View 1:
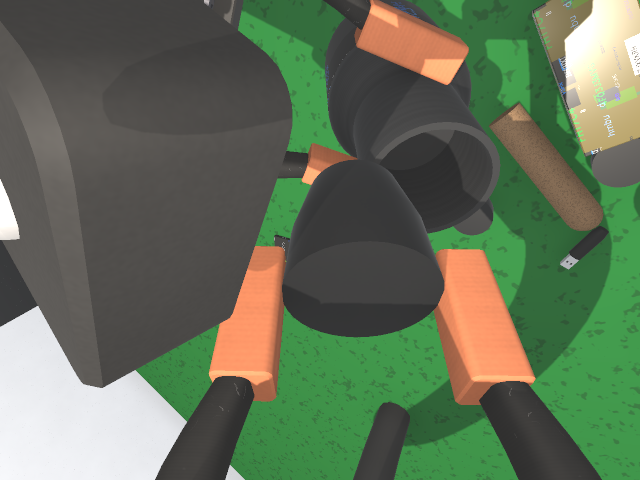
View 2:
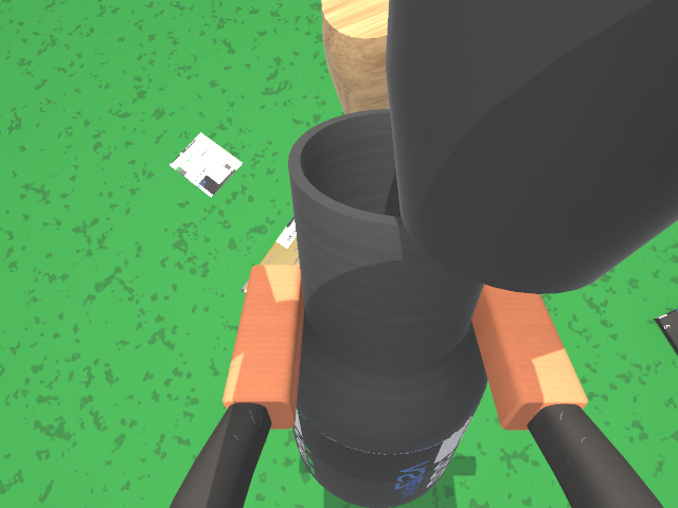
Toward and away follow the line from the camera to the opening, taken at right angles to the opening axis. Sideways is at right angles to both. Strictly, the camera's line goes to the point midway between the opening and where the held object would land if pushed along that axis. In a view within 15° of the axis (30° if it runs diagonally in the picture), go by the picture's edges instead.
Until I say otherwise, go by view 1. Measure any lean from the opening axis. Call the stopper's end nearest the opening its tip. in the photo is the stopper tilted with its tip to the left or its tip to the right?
right
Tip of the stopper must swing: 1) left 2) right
1
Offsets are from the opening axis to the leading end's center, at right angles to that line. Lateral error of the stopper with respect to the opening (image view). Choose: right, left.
Left
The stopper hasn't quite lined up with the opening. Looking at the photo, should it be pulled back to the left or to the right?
It should be pulled back to the right.
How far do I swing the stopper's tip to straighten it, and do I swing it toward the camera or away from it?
2°, away from the camera
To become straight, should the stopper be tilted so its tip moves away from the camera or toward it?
It should be tilted so its tip moves away from the camera.
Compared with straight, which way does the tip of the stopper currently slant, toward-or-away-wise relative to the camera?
Toward the camera
